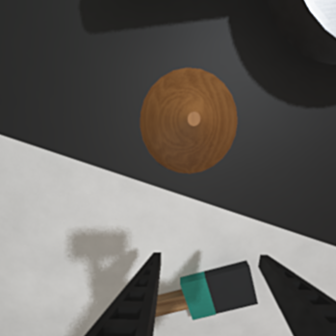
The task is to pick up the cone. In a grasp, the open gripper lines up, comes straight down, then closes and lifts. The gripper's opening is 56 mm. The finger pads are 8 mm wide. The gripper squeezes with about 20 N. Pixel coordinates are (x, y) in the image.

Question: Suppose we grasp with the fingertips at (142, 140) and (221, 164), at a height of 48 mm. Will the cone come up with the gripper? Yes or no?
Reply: No
